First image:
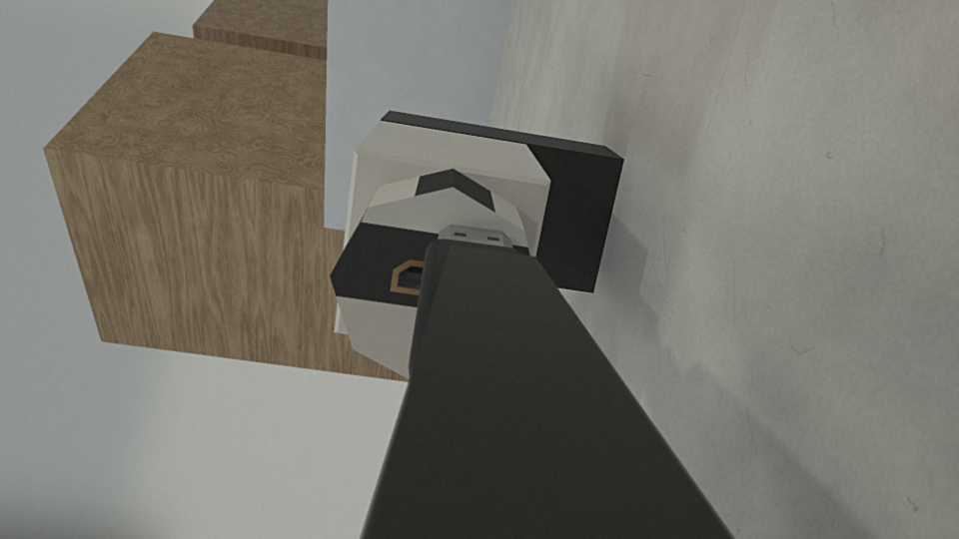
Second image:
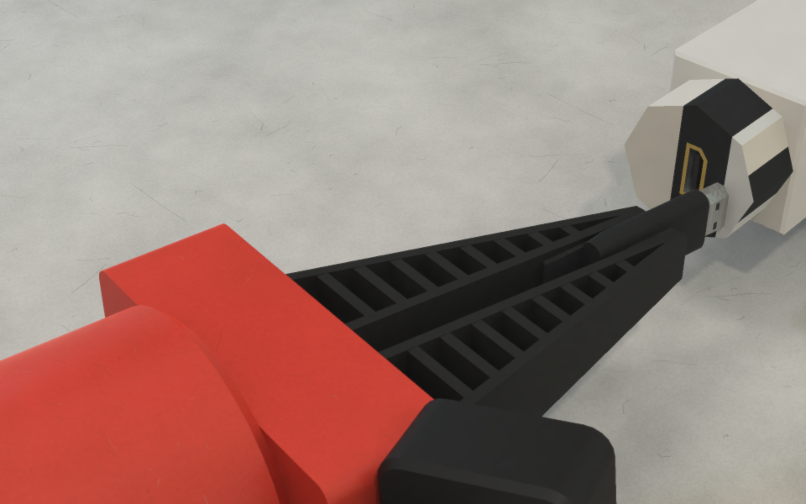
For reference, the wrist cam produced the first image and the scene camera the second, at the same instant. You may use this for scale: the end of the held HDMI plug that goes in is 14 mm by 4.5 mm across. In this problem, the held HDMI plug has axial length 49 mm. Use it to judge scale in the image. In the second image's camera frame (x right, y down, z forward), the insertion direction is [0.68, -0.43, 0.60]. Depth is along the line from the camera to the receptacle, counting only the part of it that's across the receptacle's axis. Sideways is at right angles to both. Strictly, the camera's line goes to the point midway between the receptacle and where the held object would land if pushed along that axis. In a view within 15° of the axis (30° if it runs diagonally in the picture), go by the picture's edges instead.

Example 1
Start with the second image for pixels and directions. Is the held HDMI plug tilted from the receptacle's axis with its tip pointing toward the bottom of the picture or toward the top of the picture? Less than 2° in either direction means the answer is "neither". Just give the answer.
Down
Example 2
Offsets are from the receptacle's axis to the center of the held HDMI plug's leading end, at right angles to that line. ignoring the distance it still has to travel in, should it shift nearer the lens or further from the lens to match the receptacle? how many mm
further from the lens, 0.8 mm
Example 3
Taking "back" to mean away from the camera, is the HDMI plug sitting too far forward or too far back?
too far forward
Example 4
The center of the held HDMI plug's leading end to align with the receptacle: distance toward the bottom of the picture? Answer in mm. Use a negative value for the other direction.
-11.8
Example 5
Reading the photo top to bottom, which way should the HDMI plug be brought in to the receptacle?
Toward the top
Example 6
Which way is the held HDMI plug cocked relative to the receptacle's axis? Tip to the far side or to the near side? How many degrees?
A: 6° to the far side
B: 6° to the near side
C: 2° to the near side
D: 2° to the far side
B
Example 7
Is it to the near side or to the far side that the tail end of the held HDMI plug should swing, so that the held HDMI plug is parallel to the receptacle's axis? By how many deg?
Near side, 6°
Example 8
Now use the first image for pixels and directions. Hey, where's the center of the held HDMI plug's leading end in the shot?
(475, 237)
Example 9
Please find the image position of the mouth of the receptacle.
(434, 280)
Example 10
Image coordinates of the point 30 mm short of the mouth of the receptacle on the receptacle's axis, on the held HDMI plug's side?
(428, 344)
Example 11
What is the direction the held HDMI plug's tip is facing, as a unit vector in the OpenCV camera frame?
[0.00, -0.47, 0.88]
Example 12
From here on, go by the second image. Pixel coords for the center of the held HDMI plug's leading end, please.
(720, 207)
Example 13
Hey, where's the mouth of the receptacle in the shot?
(693, 172)
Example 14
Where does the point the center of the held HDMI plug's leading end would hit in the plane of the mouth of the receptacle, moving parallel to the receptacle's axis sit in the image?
(722, 206)
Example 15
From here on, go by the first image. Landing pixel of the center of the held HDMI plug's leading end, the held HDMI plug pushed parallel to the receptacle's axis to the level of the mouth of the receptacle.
(475, 236)
